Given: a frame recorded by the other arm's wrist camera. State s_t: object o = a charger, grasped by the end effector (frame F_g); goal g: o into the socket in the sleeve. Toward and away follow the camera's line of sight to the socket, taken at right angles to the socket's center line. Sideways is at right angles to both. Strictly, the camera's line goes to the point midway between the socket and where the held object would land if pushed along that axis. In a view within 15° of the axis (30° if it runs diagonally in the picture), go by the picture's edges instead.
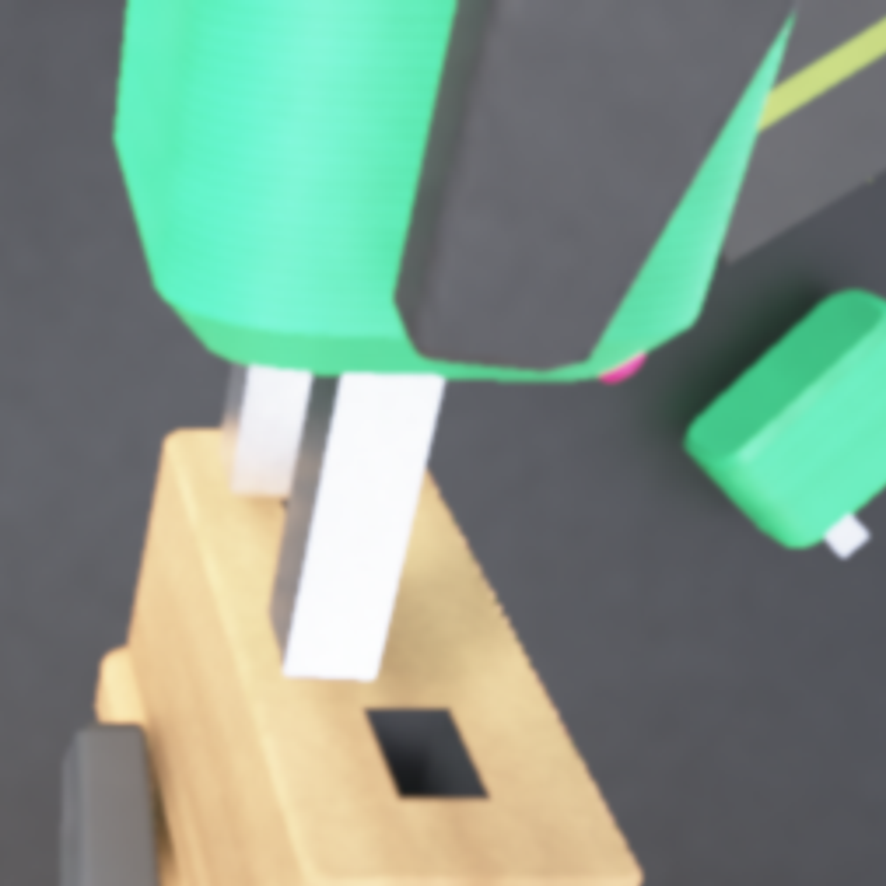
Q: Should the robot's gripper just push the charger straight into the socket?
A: Not yet. Tilt the charger's rear end 4° right and 9° closer to the camera, pivoting on its tip. Roll it 6° counterclockwise, as seen from its rear end. Move the charger 5 mm right. Then guide it straight in.
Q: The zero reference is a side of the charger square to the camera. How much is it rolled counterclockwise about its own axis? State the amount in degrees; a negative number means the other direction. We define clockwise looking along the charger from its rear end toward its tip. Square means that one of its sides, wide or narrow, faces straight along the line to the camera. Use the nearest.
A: 12
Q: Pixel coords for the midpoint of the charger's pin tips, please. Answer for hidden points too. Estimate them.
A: [283, 557]
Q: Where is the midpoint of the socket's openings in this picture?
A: [367, 617]
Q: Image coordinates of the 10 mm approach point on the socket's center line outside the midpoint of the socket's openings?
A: [418, 455]
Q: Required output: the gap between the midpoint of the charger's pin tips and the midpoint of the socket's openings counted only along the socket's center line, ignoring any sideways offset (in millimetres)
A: 3
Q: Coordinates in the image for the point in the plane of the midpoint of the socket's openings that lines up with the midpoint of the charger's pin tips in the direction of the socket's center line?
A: [273, 596]
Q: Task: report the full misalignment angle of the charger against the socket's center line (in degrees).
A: 10
